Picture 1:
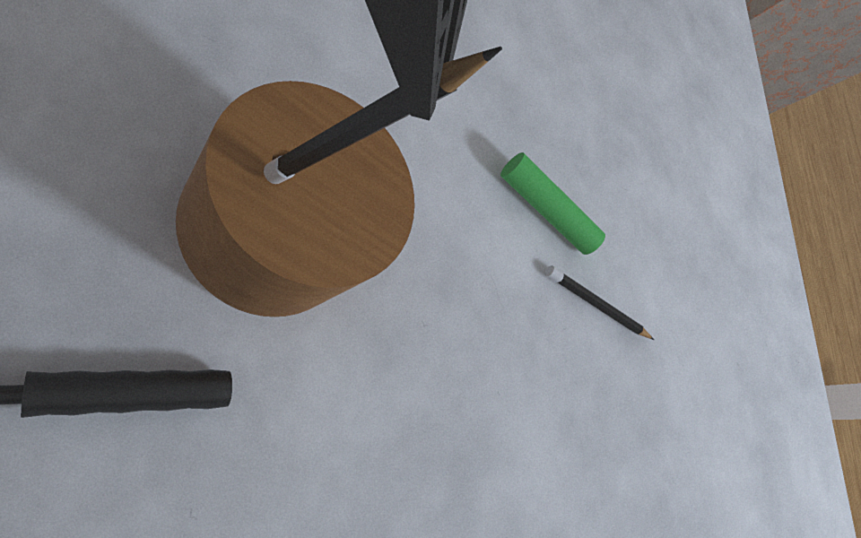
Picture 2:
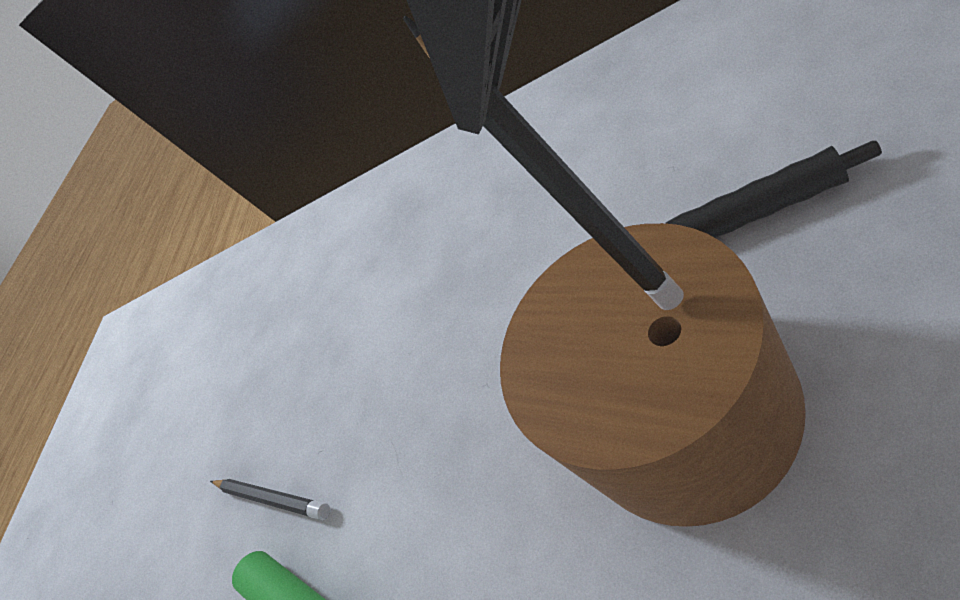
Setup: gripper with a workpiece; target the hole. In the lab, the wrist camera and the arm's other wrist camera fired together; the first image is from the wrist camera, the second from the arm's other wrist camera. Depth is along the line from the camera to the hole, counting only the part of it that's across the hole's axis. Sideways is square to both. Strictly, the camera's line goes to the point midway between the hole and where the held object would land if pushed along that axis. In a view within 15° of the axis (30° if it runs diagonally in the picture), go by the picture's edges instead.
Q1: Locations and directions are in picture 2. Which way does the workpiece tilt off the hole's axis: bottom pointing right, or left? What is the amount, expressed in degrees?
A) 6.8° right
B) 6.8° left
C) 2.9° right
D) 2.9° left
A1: A
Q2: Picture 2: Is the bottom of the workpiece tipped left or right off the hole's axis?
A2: right
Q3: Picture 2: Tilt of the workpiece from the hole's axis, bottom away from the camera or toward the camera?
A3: toward
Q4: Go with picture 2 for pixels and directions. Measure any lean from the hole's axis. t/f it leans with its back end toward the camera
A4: false
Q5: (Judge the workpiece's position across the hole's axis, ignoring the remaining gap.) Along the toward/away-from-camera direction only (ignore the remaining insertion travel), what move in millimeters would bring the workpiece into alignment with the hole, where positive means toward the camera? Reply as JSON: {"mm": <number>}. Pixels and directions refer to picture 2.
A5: {"mm": 5.4}
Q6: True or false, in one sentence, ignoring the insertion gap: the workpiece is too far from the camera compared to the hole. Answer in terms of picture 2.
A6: True, it is too far from the camera.
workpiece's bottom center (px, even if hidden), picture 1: [273, 173]
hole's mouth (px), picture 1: [285, 162]
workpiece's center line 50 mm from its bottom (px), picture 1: [354, 128]
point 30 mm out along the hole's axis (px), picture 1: [316, 123]
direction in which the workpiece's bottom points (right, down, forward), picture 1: [-0.67, 0.12, 0.74]
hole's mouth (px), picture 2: [664, 331]
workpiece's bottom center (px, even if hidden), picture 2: [672, 300]
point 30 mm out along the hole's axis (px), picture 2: [623, 274]
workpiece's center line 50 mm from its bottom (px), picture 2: [568, 190]
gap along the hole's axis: 2.9 mm
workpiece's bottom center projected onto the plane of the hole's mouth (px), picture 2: [675, 305]
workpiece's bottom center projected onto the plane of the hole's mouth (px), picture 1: [270, 176]
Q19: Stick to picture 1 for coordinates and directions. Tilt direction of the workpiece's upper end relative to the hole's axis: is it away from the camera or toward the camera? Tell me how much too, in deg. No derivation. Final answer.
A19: toward, 0.7°
